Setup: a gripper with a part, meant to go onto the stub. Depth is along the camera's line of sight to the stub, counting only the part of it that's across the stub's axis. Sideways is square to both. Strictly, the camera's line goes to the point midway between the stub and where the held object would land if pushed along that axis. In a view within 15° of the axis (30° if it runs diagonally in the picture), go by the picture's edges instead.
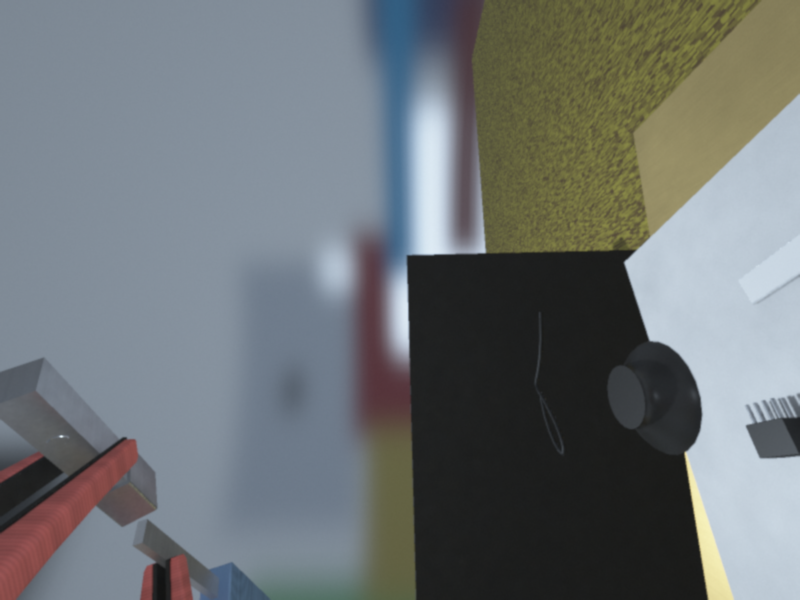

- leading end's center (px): (139, 498)
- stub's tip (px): (140, 531)
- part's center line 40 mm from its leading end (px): (27, 389)
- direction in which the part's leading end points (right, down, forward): [0.05, 0.79, 0.61]
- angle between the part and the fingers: 63°
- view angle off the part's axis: 42°
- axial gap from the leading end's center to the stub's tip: 9.2 mm
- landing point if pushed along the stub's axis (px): (157, 513)
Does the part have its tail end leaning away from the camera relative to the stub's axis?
yes
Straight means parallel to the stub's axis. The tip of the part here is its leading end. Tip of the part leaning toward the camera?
Yes
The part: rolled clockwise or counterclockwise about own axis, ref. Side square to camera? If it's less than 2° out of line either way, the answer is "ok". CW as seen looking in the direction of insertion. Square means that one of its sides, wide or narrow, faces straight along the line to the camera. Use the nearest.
clockwise
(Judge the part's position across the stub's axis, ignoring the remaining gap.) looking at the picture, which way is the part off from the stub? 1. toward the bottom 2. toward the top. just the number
2
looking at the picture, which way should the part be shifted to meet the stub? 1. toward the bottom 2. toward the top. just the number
1
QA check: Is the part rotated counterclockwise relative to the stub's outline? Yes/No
Yes
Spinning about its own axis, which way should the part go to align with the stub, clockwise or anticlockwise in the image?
It should go clockwise.
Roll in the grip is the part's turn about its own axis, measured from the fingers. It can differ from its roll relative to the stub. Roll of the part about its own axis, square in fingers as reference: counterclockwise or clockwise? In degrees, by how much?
counterclockwise, 31°
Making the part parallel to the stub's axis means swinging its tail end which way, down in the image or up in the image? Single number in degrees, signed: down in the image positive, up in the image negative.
+1
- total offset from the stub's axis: 4.6 mm
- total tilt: 3°
